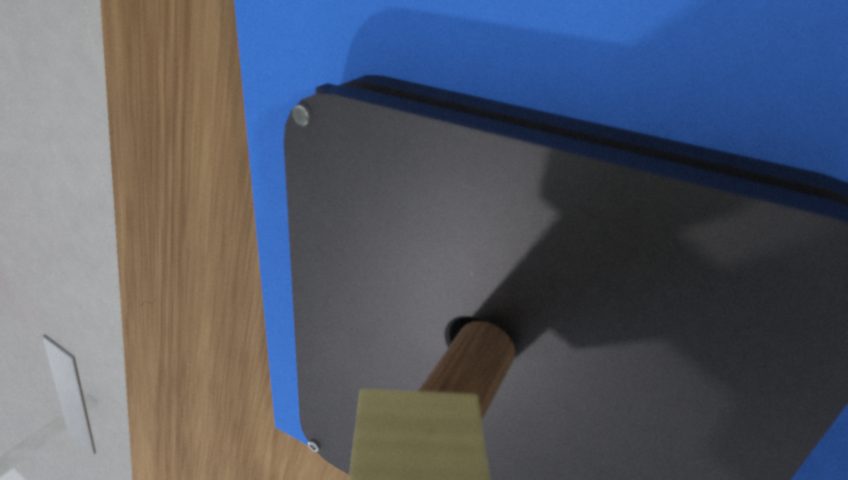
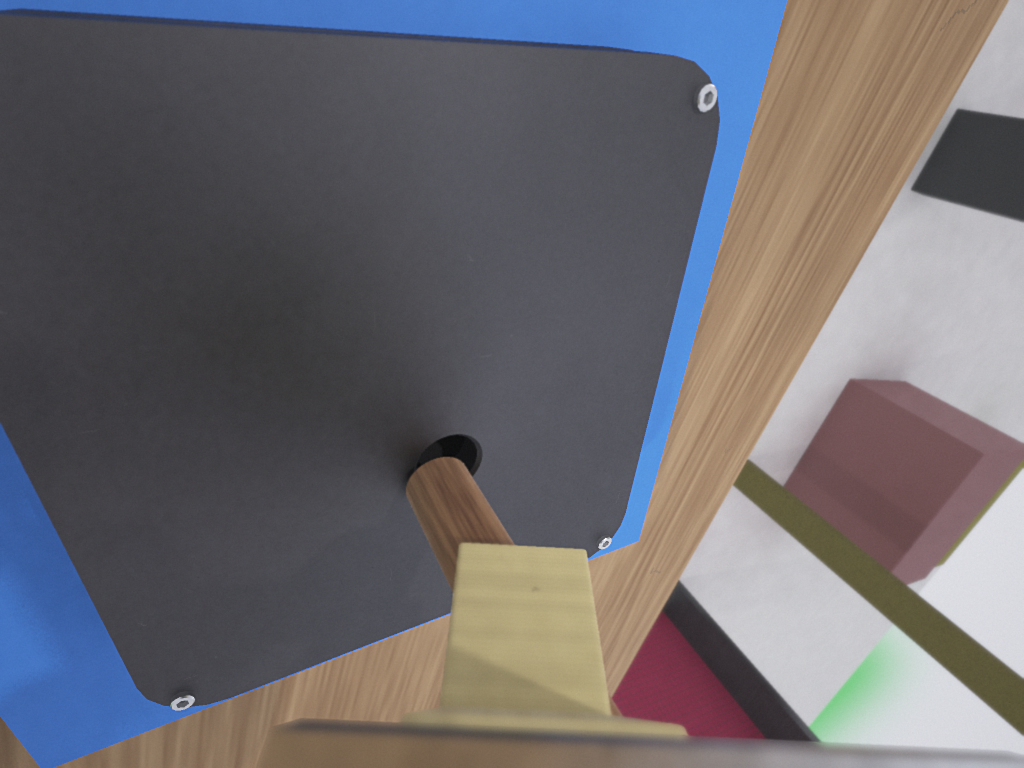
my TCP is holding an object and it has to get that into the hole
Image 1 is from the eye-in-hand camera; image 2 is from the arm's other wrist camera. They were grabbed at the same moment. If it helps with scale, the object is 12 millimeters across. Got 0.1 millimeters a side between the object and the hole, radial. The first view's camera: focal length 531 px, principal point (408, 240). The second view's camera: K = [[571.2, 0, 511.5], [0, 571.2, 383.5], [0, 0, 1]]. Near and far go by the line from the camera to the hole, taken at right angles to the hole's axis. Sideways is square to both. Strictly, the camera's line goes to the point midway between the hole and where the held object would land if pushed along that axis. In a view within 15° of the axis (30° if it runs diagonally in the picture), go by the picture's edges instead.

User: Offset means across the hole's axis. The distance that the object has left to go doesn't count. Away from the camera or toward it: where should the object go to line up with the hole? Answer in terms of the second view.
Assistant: Toward it
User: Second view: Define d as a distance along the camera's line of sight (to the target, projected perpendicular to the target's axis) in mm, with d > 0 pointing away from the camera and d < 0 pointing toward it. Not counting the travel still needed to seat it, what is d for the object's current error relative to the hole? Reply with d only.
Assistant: 0.8
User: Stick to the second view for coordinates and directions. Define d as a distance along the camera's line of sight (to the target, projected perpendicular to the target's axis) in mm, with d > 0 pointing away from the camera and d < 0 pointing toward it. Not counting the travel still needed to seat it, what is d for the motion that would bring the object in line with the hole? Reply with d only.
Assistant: -0.8
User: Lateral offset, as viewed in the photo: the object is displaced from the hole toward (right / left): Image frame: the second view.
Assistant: Left
